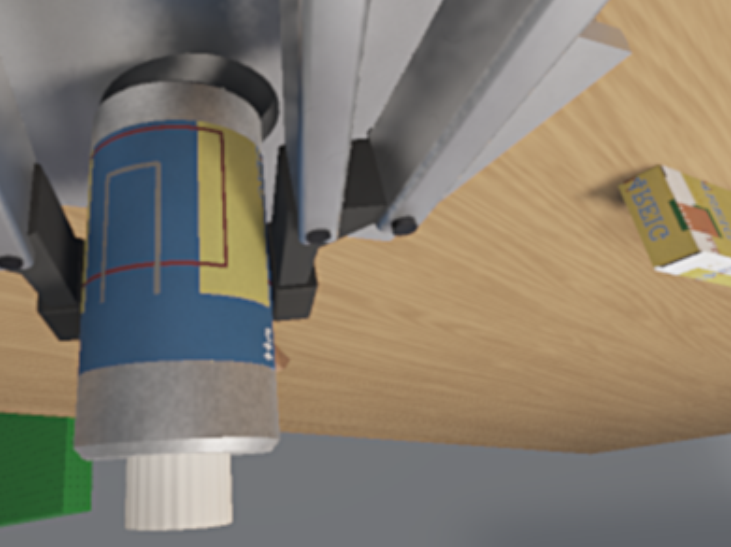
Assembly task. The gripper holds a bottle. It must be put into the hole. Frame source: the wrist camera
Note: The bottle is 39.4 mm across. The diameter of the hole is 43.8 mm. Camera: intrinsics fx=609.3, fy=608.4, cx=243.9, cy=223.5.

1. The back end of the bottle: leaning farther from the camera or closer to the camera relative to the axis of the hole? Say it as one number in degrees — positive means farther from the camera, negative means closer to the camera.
5.8

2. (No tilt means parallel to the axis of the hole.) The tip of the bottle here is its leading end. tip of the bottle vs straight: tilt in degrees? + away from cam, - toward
-5.8°

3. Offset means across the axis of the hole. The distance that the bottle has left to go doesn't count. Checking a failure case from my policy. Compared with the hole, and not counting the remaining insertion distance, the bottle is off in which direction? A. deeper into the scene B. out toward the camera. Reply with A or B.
B

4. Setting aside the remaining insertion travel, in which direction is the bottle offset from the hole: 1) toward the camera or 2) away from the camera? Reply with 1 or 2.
1
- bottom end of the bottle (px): (177, 123)
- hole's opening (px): (190, 117)
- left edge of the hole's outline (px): (99, 120)
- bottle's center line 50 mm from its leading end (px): (178, 331)
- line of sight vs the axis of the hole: 52.3 deg
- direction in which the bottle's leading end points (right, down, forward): [-0.04, -0.93, 0.37]
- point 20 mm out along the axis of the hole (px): (194, 187)
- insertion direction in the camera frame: [-0.08, -0.88, 0.46]
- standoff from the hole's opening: 0.32 cm
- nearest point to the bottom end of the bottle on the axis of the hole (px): (191, 128)
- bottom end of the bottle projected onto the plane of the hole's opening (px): (177, 112)
